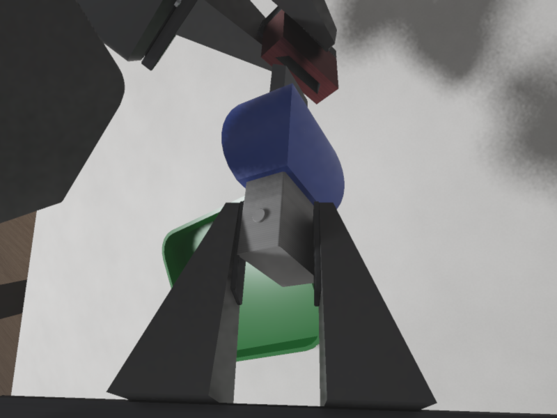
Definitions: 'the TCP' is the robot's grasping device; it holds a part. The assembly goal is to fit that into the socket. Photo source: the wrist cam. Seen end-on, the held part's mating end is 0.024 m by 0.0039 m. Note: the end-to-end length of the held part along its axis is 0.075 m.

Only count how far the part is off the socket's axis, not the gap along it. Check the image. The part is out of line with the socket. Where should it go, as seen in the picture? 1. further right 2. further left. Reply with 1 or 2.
1

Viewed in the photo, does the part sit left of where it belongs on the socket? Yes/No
Yes

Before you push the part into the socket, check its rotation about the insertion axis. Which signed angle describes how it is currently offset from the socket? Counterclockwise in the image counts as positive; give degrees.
-17.0°

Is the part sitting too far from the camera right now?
No
